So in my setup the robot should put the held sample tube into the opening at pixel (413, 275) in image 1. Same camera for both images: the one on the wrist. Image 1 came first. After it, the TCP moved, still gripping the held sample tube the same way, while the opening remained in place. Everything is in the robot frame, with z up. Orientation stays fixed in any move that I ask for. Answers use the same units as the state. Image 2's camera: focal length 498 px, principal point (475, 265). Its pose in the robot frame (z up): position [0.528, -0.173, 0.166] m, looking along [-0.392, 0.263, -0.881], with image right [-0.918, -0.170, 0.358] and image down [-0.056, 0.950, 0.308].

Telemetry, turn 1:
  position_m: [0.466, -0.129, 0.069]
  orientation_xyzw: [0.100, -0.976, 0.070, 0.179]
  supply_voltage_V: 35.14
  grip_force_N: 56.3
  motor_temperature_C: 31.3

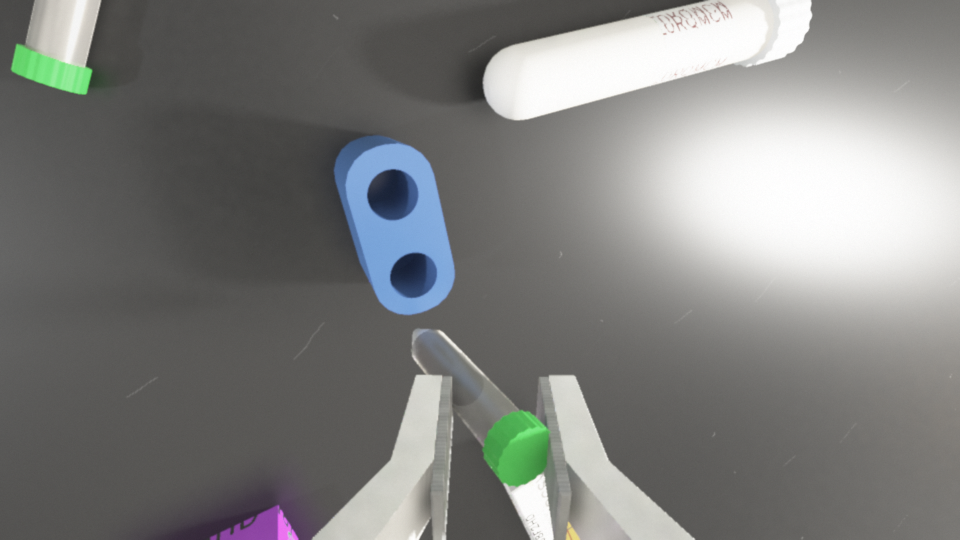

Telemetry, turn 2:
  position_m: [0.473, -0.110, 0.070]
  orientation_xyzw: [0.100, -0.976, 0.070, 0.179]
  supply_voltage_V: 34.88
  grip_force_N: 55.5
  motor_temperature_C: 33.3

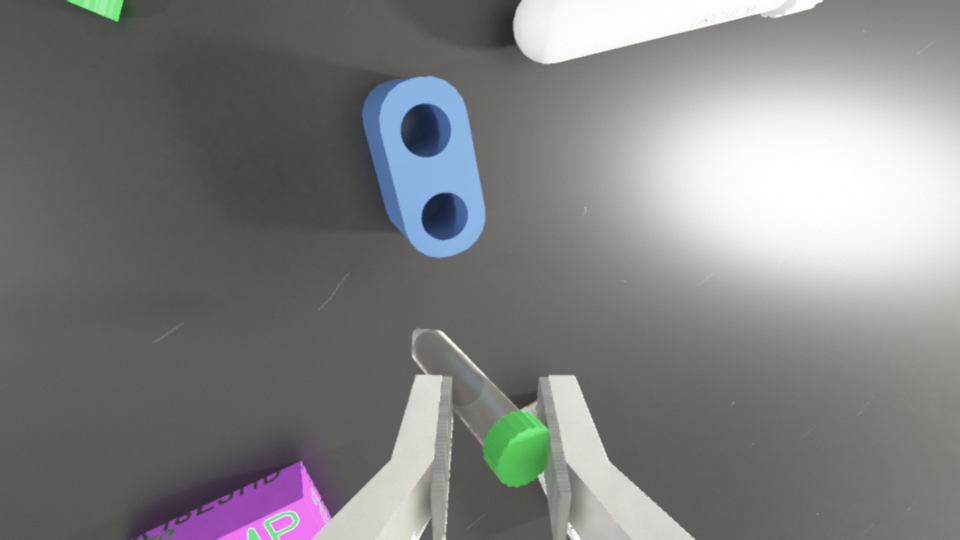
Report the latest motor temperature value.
33.3 C

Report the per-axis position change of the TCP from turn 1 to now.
[0.007, 0.019, 0.001]

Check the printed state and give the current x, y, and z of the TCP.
[0.473, -0.110, 0.070]
